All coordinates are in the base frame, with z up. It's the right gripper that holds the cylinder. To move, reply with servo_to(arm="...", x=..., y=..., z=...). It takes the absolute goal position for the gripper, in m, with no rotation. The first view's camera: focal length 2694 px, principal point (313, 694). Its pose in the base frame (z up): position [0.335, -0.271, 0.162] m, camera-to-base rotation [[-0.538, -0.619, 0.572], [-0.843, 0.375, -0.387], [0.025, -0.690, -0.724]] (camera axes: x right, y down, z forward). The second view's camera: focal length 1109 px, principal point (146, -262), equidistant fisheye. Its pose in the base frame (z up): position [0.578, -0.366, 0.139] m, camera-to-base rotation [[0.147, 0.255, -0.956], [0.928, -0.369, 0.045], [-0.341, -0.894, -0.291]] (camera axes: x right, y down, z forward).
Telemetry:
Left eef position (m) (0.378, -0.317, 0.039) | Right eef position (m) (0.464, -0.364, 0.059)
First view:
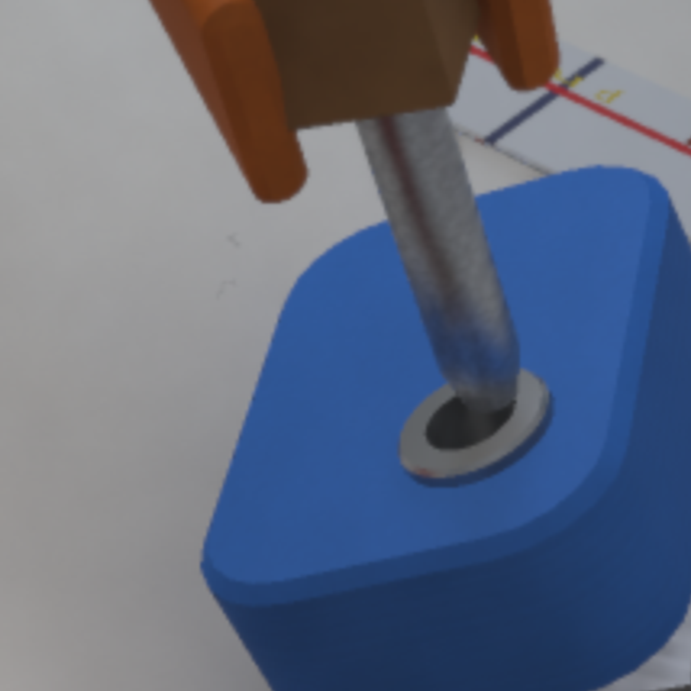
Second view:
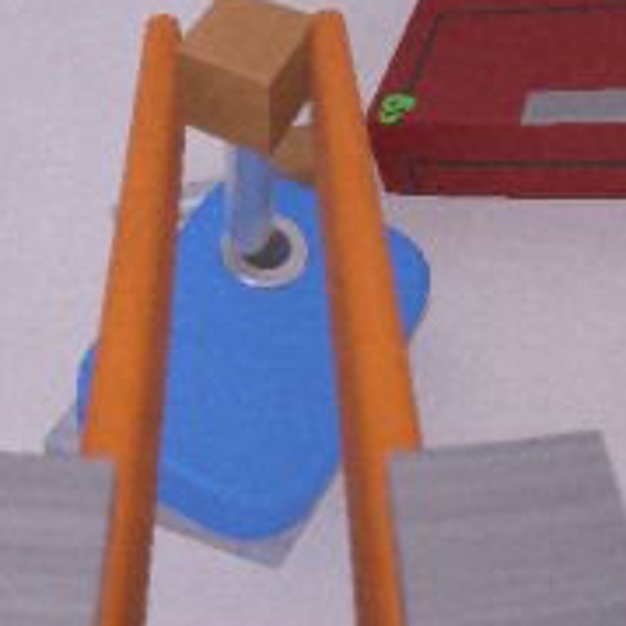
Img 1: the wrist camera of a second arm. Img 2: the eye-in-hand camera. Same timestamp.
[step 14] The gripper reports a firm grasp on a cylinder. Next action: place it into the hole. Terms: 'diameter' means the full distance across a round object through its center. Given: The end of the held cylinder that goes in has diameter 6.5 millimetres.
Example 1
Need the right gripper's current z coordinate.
0.059 m
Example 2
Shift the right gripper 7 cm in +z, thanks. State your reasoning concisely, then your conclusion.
Now at (0.464, -0.364, 0.059)
Move by (0.000, 0.000, 0.070)
x: 0.464 + 0.000 = 0.464
y: -0.364 + 0.000 = -0.364
z: 0.059 + 0.070 = 0.129
Answer: servo_to(arm="right", x=0.464, y=-0.364, z=0.129)
